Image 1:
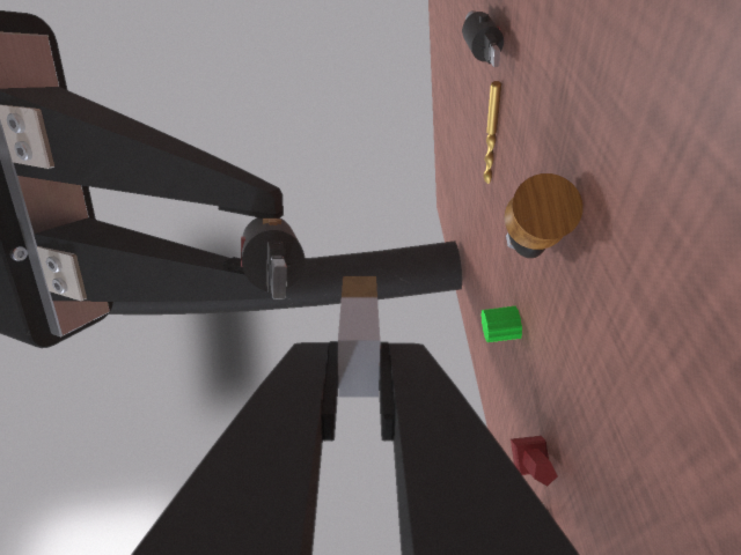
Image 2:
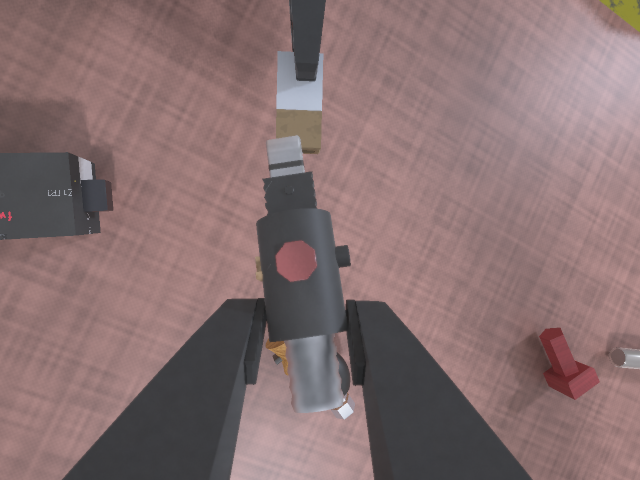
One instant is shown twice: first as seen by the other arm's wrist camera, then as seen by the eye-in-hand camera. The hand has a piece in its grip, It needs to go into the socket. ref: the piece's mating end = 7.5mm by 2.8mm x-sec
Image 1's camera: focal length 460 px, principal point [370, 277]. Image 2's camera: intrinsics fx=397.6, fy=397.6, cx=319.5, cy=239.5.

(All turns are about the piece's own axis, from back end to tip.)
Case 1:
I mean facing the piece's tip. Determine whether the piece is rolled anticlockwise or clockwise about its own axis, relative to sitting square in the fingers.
clockwise
